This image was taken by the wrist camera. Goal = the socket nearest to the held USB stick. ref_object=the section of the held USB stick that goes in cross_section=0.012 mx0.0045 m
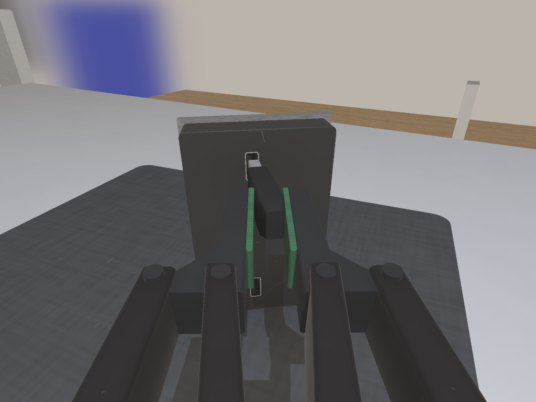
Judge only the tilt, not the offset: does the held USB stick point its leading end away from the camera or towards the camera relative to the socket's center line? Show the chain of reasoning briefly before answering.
Leading end at (253, 172)
30 mm back along its center line: (265, 201)
If it were straight, that would be at (261, 205)
The difference has a component of 2.9 px towards the camera
At about 2.44 px/mm, that's 2.9 / 2.44 = 1.2 mm
Its back end leans asin(1.2 / 30) = 2° that way, so its leading end points away from the camera
Answer: away
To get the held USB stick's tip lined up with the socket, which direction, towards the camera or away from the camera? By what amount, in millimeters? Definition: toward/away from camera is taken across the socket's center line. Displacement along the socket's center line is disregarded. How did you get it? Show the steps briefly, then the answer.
Leading end at (253, 172), socket at (252, 166)
Gap along the axis ≈ 3.7 mm
Pushed straight in, it lands at (252, 169)
Its miss has a component of 3.1 px away from the camera
Scale that way ≈ 2.06 px/mm
Offset = 3.1 / 2.06 = 1.5 mm
Answer: towards, 1.5 mm
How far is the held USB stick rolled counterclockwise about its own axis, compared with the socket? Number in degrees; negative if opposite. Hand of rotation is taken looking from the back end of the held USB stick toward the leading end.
-1
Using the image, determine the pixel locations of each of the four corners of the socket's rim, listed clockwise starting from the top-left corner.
(245, 153), (257, 152), (258, 179), (246, 179)
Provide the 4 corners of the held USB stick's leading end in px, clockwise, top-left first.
(248, 159), (258, 159), (258, 184), (249, 185)
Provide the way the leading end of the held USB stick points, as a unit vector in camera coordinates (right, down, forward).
[-0.17, -0.42, 0.89]
